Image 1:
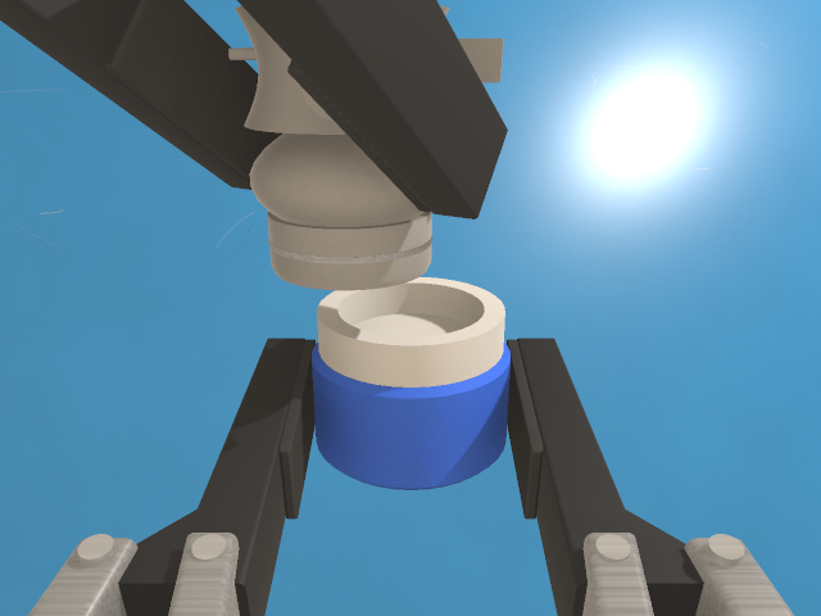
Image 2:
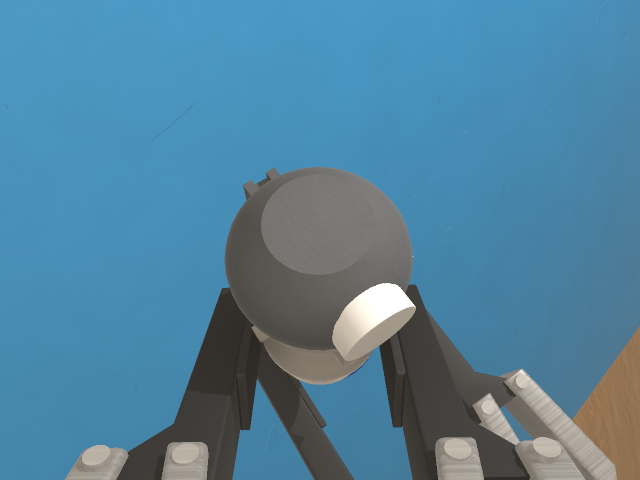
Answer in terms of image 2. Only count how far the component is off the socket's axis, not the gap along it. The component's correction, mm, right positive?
0.9 mm
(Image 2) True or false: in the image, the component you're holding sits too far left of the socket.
True
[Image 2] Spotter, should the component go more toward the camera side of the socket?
No
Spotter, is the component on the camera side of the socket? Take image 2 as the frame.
Yes
